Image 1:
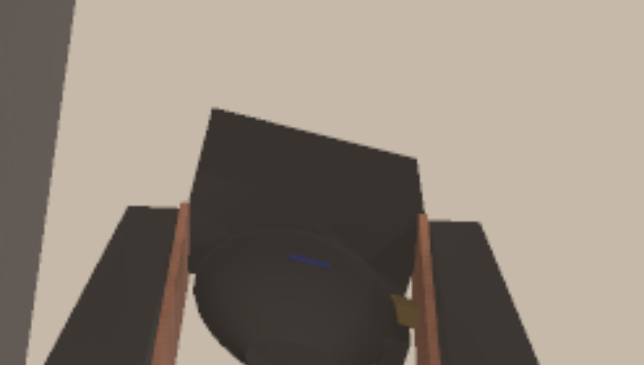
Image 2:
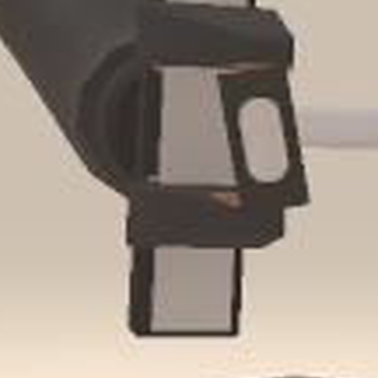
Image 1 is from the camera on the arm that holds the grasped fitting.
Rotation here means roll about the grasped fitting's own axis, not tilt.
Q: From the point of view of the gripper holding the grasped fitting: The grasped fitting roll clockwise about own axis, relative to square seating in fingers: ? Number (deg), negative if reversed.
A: 12
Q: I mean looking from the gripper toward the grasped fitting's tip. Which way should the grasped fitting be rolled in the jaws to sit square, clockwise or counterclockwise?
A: counterclockwise
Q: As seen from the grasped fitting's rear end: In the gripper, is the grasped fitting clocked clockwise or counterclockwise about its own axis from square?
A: clockwise
